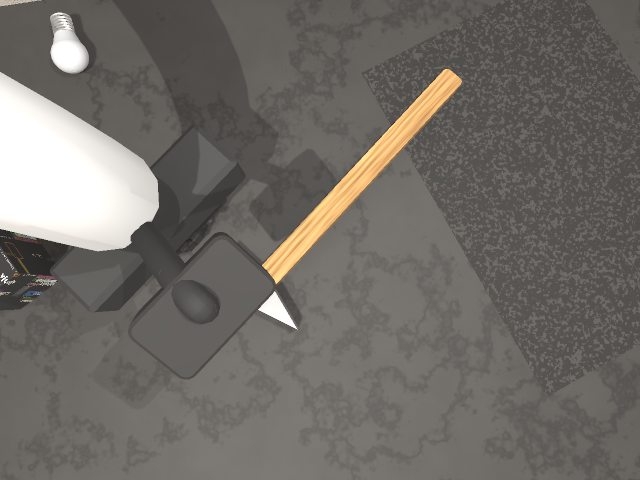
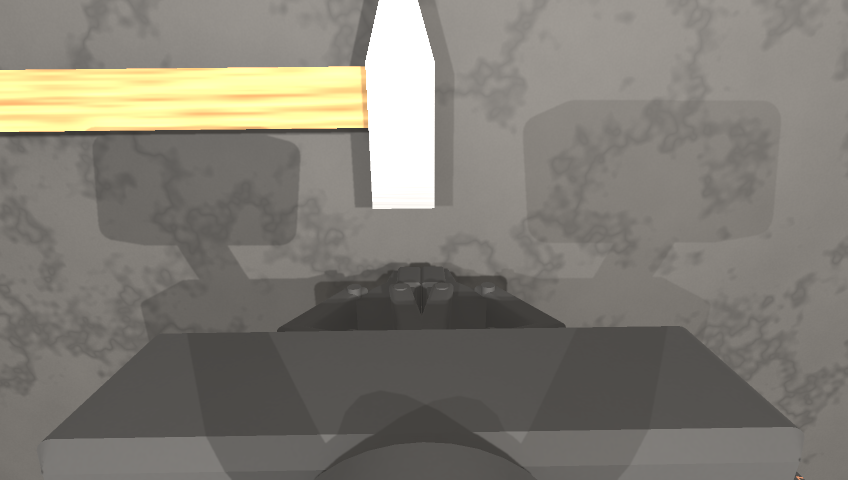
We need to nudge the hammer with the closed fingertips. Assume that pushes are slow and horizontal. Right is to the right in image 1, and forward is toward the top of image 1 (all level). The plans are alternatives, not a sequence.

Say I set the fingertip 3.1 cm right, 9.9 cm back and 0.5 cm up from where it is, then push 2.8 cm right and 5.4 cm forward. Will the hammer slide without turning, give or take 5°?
Yes

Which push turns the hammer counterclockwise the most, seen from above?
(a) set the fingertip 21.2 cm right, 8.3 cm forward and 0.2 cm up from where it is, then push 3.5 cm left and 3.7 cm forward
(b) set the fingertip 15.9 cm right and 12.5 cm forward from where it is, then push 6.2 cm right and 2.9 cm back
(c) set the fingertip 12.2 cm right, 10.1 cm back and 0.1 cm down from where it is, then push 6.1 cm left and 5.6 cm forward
(a)

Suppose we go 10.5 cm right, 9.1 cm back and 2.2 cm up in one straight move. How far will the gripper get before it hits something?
About 2.5 cm
